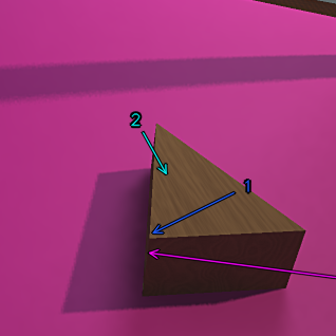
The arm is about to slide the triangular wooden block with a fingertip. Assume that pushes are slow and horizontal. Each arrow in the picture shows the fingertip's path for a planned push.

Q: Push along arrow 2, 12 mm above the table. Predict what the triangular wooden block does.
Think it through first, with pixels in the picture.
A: The push goes from (143, 132) to (166, 173).
In the picture, it goes mostly down.
The center of mass is at (192, 213). Projected to the push's height, it's at (191, 218).
The push's line passes through the center of mass.
Pushing down, through the center of mass, slides it with almost no turn.
Answer: It slides along with almost no turn.
